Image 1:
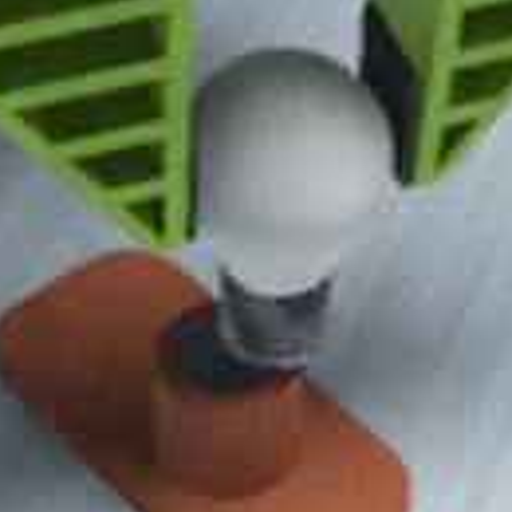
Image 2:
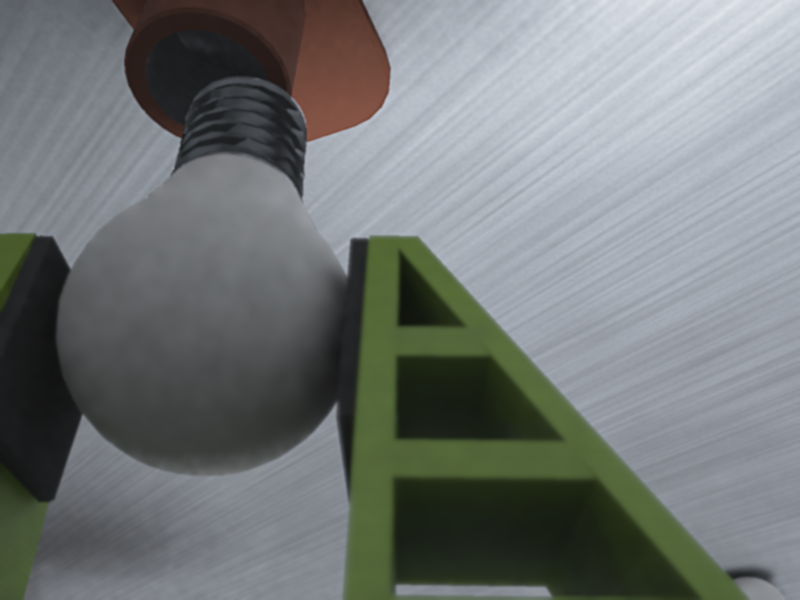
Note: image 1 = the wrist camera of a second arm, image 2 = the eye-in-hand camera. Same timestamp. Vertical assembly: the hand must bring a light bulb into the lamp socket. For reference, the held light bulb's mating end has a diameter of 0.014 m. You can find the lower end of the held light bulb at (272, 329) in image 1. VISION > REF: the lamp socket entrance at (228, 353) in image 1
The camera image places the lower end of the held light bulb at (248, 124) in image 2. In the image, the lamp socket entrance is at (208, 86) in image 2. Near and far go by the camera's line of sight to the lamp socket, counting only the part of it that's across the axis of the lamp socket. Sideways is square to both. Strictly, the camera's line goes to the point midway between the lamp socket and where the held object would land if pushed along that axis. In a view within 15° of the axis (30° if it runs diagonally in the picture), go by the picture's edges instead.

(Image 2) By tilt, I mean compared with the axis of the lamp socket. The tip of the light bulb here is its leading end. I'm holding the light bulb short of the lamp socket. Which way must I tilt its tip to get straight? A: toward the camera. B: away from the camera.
A

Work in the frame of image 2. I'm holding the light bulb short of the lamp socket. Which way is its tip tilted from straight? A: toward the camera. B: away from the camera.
B

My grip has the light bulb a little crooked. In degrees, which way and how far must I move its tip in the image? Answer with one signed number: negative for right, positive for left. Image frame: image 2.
-2.0°

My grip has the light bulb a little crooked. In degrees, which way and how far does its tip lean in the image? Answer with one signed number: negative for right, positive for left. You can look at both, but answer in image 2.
2.0°

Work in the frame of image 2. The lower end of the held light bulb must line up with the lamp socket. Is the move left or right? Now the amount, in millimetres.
left, 6 mm

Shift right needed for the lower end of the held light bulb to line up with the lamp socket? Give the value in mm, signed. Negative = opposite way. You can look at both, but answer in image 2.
-6
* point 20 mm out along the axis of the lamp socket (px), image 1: (227, 245)
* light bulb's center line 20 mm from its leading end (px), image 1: (279, 216)
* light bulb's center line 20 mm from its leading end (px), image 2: (227, 249)
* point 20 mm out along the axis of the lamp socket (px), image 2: (172, 203)
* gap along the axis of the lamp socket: 5 mm
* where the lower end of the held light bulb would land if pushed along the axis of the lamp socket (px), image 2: (254, 100)
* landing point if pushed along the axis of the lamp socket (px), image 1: (272, 354)
